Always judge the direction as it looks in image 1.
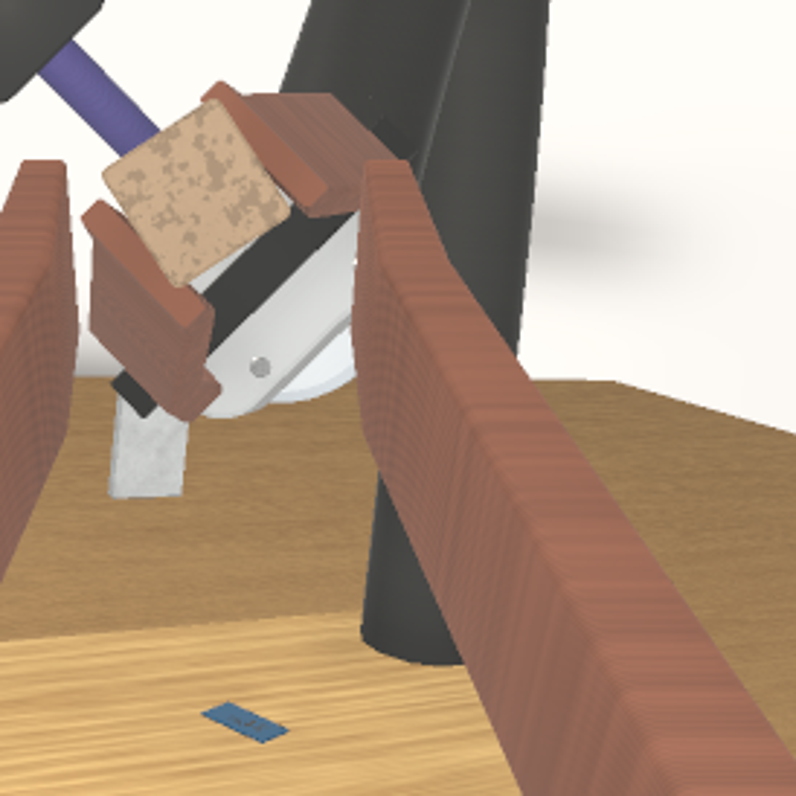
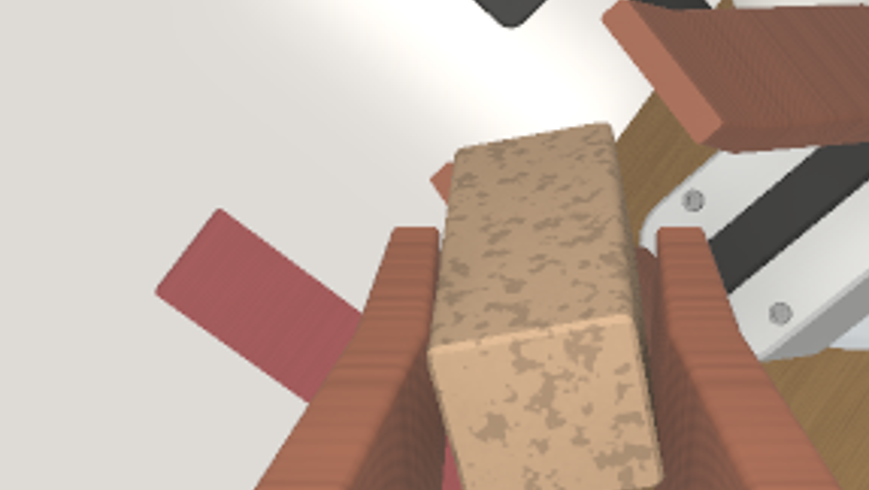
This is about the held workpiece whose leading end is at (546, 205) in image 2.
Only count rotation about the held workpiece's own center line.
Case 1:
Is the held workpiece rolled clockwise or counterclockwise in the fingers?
clockwise
